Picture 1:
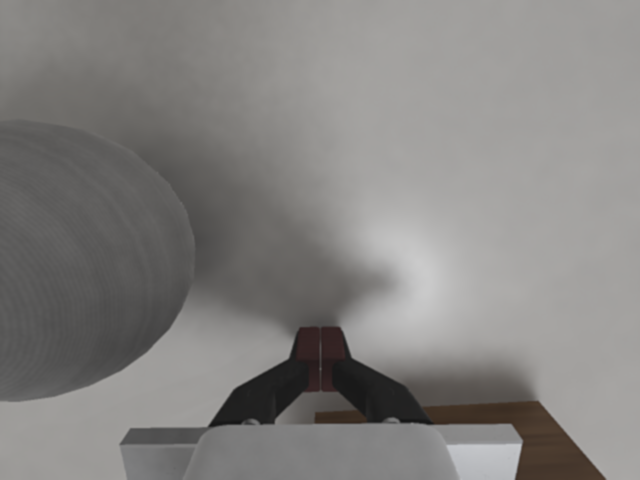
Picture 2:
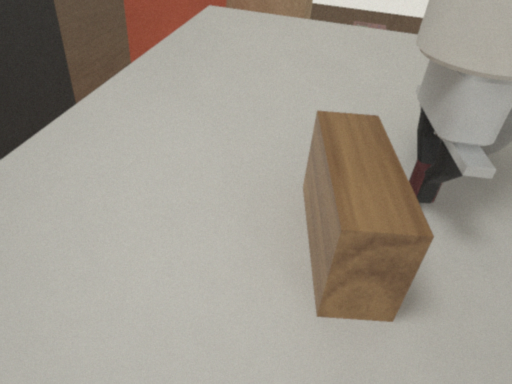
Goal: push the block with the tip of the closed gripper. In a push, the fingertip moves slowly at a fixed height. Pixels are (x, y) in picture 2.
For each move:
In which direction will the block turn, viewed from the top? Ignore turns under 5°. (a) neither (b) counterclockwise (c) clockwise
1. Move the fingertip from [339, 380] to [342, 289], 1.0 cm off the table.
a
